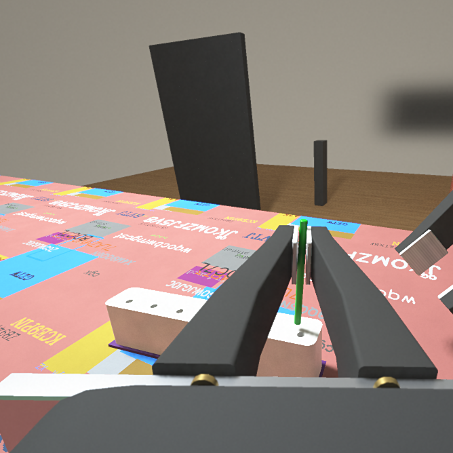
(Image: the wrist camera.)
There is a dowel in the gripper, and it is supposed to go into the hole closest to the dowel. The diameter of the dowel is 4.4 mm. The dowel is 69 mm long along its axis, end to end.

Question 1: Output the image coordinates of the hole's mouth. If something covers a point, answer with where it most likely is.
(300, 334)
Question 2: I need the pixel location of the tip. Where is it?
(297, 323)
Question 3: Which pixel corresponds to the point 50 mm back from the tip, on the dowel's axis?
(301, 251)
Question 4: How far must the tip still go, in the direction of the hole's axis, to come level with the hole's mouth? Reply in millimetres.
4.0 mm
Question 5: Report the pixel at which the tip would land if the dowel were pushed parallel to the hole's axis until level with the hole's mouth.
(297, 328)
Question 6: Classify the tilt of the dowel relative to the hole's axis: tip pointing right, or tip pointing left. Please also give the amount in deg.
Left, 4 degrees
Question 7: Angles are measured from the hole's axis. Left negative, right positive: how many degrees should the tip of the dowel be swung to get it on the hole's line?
4°
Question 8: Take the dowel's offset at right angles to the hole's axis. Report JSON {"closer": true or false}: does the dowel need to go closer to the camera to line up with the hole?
{"closer": true}
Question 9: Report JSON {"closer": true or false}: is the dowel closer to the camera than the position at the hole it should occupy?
{"closer": false}
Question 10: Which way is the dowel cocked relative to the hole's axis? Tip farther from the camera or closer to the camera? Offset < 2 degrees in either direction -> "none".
Farther
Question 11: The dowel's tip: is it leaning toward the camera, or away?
away
